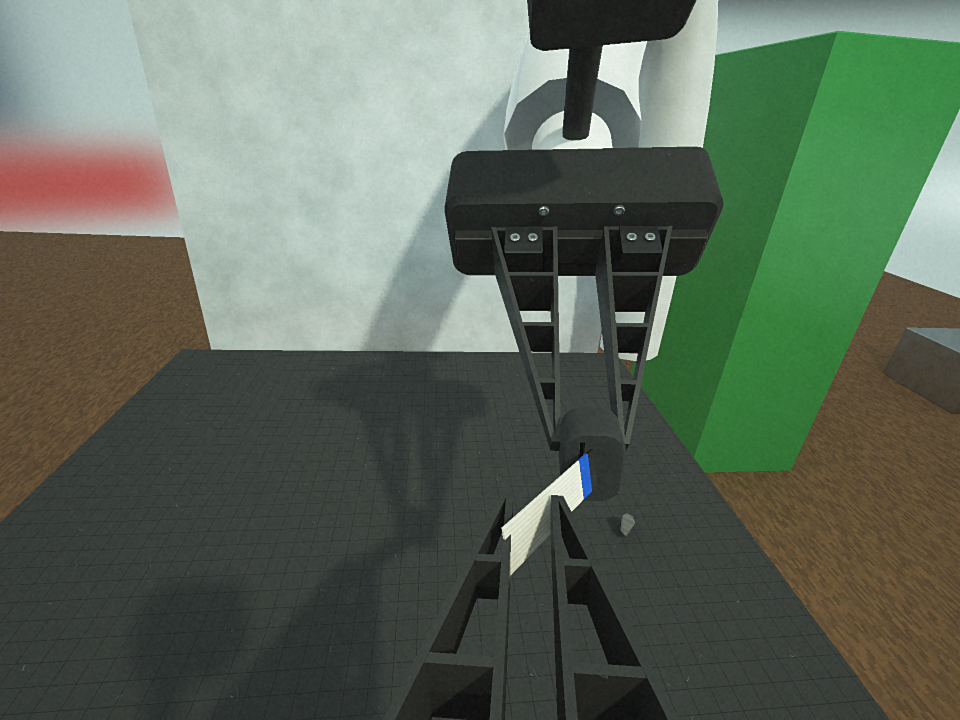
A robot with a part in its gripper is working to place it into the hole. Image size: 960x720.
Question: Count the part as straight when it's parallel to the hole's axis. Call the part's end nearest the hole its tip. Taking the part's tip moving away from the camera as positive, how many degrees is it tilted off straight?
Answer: 17°
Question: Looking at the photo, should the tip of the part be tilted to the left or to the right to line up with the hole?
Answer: To the left.
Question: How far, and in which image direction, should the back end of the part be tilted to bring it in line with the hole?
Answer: 29° to the right
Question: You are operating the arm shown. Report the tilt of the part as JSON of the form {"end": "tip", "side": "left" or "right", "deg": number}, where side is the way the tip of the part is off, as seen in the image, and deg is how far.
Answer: {"end": "tip", "side": "right", "deg": 29}
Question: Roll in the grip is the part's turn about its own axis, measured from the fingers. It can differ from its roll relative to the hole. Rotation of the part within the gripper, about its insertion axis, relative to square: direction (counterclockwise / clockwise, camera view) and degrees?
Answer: counterclockwise, 10°
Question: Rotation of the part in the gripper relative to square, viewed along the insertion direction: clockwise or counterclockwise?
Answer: Counterclockwise
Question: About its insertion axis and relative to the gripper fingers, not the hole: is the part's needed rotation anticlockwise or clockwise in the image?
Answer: clockwise
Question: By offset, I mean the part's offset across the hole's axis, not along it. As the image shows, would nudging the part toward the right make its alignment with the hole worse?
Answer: Yes
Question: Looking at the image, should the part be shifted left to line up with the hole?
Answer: Yes
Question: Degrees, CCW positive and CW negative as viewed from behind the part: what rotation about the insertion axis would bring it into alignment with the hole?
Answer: -13°
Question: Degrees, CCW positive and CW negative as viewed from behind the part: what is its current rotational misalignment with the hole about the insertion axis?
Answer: 13°
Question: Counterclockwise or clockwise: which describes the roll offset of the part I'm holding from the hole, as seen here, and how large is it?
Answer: Counterclockwise, 13°.
